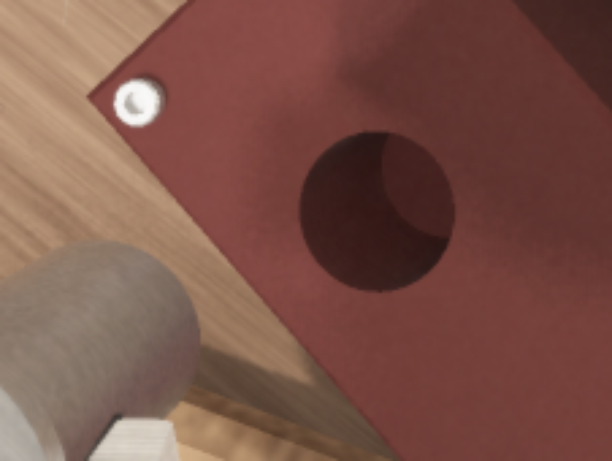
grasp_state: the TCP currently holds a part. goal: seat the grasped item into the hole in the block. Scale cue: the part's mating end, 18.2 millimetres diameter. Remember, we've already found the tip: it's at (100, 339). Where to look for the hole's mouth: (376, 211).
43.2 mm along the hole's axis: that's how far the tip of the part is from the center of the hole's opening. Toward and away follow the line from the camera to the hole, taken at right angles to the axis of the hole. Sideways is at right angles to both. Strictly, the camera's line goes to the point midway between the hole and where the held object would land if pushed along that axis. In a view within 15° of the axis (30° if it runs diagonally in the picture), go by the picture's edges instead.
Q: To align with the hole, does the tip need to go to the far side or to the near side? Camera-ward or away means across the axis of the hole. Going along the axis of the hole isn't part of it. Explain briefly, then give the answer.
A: Tip at (100, 339), hole at (376, 211)
Gap along the axis ≈ 43.2 mm
Pushed straight in, it lands at (310, 221)
Its miss has a component of 62.6 px to the far side
Scale that way ≈ 8.31 px/mm
Offset = 62.6 / 8.31 = 7.5 mm
Answer: near side

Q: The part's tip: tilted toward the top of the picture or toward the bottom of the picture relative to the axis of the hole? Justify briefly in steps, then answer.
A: Tip at (100, 339)
10 mm back along its center line: (37, 387)
If it were straight, that would be at (31, 378)
The difference has a component of 11.2 px toward the bottom of the picture
At about 12.08 px/mm, that's 11.2 / 12.08 = 0.9 mm
Its rear end leans asin(0.9 / 10) = 5° that way, so its tip points toward the top of the picture
Answer: up

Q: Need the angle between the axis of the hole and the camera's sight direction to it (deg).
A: 25

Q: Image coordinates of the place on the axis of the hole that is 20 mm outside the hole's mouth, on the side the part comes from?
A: (301, 257)
